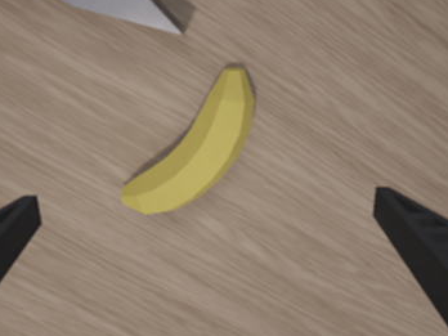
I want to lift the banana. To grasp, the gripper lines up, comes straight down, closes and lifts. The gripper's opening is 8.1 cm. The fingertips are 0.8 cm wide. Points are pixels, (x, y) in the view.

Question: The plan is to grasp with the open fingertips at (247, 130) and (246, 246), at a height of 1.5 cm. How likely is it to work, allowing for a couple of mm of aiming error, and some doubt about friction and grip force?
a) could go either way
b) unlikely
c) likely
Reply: b
